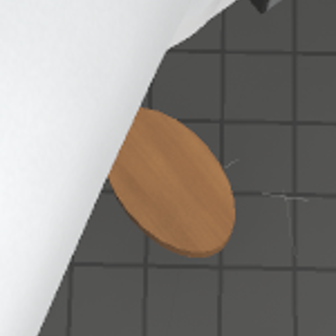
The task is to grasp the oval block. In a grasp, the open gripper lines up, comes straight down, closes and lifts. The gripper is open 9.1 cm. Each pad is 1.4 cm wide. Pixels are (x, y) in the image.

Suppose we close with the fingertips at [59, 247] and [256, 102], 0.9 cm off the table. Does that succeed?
Yes
